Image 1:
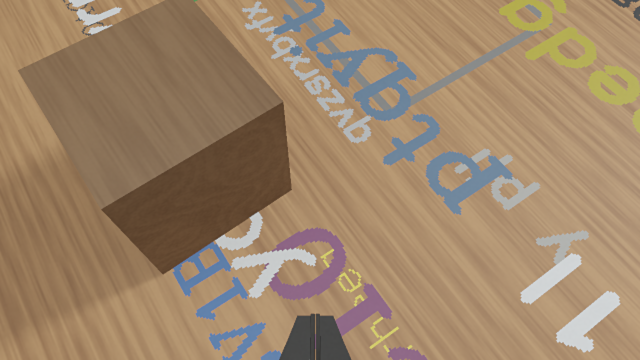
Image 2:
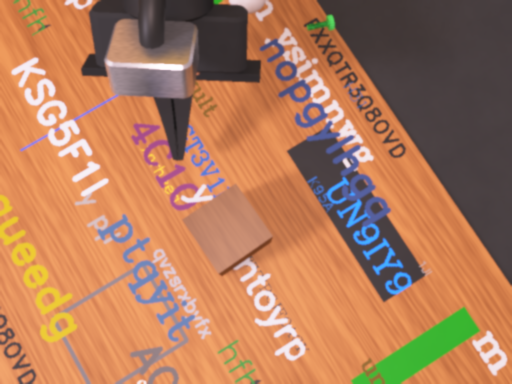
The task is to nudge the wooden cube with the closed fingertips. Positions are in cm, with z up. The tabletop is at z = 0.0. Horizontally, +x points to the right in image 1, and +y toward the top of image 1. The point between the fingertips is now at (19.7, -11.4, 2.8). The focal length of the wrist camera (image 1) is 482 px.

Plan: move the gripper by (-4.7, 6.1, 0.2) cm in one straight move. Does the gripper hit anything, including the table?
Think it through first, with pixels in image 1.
Path of the gripper's tip: (315, 332) to (143, 101)
Height above the table: 2.8 cm to 3.0 cm
After 4.0 cm, a finger hits the wooden cube at (200, 184).
Answer: Yes.

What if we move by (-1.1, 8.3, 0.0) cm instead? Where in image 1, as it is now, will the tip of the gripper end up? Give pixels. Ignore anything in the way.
(281, 46)

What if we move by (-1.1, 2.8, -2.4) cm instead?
(276, 247)

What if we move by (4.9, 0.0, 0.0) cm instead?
(539, 332)
